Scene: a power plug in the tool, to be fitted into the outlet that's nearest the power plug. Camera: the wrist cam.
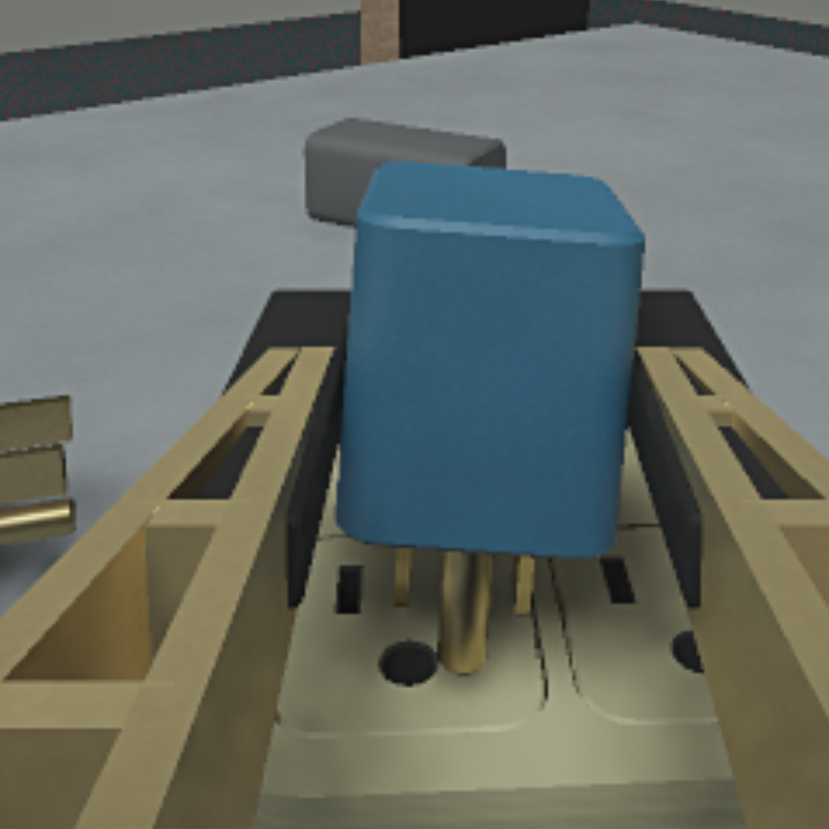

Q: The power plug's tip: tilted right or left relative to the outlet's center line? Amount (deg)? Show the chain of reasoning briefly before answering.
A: Tip at [460, 624]
30 mm back along its center line: [485, 339]
If it were straight, that would be at [462, 354]
The difference has a component of 24.6 px right
At about 10.25 px/mm, that's 24.6 / 10.25 = 2.4 mm
Its back end leans asin(2.4 / 30) = 5° that way, so its tip points left
=> 5° left
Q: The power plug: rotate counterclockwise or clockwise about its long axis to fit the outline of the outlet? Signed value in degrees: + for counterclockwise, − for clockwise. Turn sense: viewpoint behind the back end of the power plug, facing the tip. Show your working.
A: Across its tip, its midline runs from [391, 619] to [530, 630]
Matched to the outlet, that would run from [391, 622] to [530, 627]
So it's rolled about 3° clockwise
=> 3
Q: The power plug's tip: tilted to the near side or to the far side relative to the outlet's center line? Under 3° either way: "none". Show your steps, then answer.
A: If it were straight, the power plug would be seen about 50° from end-on
It's seen about 58° from end-on
Its back end leans 58 - 50 = 8° to the far side, so its tip points to the near side
=> near side
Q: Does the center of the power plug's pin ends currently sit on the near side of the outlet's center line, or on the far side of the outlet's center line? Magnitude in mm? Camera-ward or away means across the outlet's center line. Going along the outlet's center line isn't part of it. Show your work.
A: Tip at [460, 624], outlet at [408, 620]
Gap along the axis ≈ 1.7 mm
Pushed straight in, it lands at [460, 639]
Its miss has a component of 19.4 px to the near side
Scale that way ≈ 7.0 px/mm
Offset = 19.4 / 7.0 = 2.8 mm
=> 2.8 mm to the near side
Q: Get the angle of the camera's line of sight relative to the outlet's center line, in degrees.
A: 50
